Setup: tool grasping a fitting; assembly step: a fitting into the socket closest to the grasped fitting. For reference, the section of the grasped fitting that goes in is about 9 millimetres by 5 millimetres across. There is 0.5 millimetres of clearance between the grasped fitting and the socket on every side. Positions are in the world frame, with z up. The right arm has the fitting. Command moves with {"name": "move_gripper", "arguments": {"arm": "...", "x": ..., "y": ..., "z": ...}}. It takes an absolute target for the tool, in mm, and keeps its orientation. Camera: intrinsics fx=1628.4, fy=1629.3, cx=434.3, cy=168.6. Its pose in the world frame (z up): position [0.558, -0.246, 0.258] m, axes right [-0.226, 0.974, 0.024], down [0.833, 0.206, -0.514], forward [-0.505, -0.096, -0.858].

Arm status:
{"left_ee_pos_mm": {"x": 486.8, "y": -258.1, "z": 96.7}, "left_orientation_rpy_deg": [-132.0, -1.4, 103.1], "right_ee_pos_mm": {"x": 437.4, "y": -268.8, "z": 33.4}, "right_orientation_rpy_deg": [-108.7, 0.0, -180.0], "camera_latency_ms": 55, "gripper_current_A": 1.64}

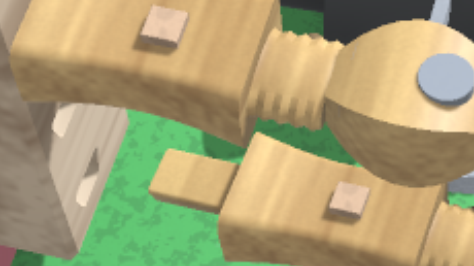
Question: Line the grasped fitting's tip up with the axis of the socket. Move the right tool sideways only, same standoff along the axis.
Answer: {"name": "move_gripper", "arguments": {"arm": "right", "x": 441.5, "y": -268.8, "z": 34.9}}
